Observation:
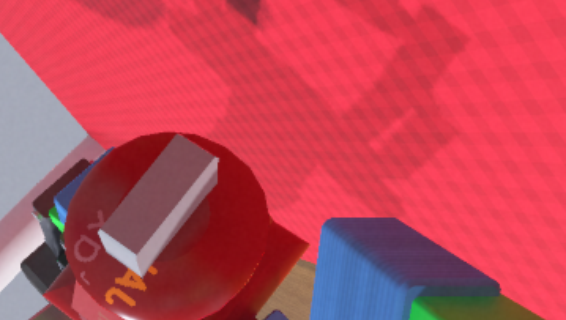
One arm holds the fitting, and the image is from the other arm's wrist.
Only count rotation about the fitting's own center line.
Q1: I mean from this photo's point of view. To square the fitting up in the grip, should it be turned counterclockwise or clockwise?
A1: clockwise
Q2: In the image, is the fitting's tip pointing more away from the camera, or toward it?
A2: toward
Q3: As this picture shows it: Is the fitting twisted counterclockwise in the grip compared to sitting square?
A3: yes
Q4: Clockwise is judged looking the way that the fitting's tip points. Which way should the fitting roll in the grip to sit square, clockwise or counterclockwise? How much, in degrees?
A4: 9 degrees counterclockwise
